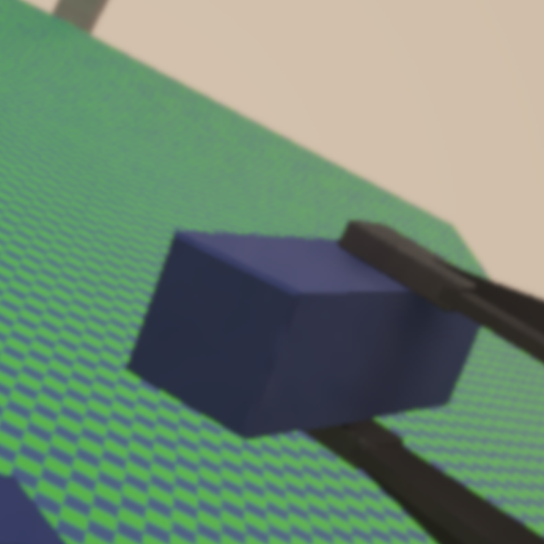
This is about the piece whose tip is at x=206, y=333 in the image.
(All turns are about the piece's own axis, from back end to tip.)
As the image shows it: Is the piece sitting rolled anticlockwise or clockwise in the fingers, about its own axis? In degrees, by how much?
6 degrees anticlockwise
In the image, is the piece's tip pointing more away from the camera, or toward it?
Toward
